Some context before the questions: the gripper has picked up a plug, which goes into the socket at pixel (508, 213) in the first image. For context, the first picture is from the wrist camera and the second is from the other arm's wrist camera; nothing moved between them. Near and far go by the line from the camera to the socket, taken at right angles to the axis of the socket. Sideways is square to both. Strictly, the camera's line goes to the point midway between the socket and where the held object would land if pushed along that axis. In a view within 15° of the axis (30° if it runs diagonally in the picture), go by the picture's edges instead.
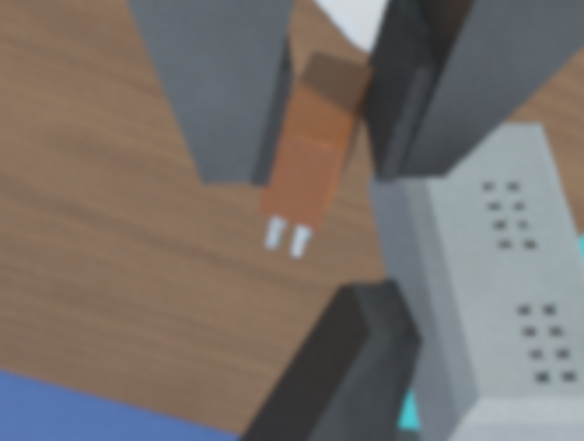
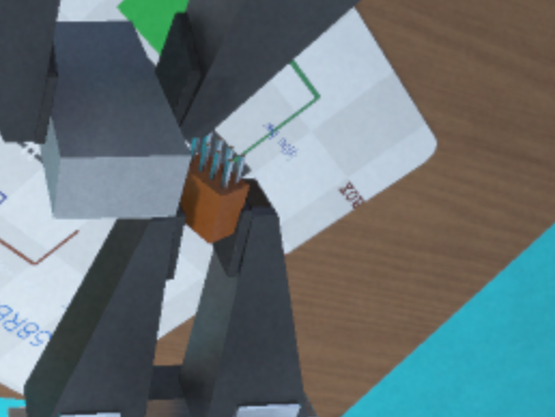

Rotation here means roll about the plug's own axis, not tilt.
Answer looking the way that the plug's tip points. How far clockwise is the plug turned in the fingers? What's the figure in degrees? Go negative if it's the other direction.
26
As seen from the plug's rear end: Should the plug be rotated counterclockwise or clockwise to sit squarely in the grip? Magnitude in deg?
counterclockwise, 26°
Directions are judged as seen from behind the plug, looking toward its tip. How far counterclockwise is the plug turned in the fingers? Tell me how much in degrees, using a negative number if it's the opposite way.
-26
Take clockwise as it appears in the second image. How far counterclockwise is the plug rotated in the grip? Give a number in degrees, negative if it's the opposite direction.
26
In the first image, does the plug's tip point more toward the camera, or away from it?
away
